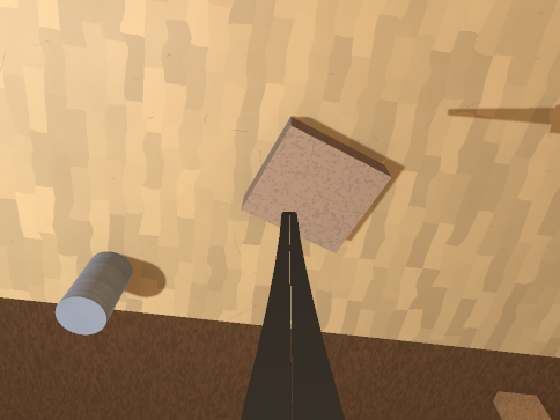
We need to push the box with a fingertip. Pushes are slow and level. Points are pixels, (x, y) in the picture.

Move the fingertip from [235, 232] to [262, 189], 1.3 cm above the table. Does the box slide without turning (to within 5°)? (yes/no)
no
